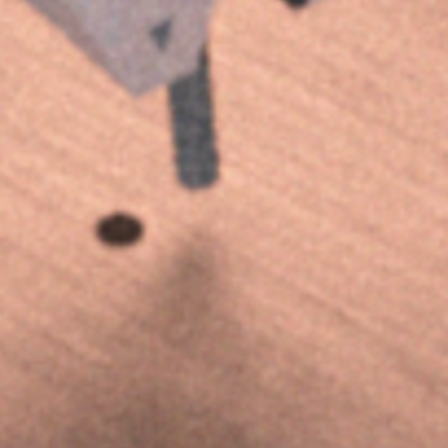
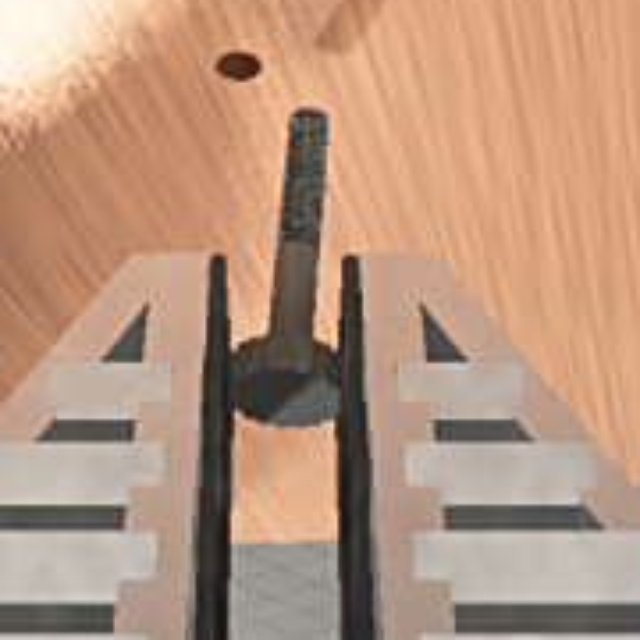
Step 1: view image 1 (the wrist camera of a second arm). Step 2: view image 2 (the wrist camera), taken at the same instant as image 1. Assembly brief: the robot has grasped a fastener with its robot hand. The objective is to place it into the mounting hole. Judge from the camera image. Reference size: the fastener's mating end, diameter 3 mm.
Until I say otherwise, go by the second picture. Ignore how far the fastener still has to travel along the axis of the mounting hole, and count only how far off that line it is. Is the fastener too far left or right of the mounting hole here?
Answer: right

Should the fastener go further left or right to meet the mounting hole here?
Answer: left

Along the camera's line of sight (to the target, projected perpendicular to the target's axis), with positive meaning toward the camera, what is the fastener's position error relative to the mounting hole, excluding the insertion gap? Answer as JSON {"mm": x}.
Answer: {"mm": -2}

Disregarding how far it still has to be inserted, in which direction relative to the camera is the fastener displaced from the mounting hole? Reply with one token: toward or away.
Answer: away

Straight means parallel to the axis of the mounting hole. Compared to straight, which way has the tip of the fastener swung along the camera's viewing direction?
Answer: Away from the camera
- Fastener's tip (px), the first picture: (198,176)
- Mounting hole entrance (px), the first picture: (119,230)
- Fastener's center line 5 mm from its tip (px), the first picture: (192,122)
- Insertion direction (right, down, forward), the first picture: [0.00, 0.67, 0.74]
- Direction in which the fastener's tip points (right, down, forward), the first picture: [0.10, 0.66, 0.74]
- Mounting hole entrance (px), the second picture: (239,66)
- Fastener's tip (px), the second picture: (309,119)
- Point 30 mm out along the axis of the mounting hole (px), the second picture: (227,470)
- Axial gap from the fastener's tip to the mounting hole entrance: 3 mm
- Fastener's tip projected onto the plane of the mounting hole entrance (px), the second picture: (308,82)
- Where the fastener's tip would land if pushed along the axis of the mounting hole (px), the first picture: (196,212)

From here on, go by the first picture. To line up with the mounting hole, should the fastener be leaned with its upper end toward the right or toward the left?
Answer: Its upper end should be leaned toward the right.

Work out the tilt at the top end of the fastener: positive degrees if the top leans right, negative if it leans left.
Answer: -5°
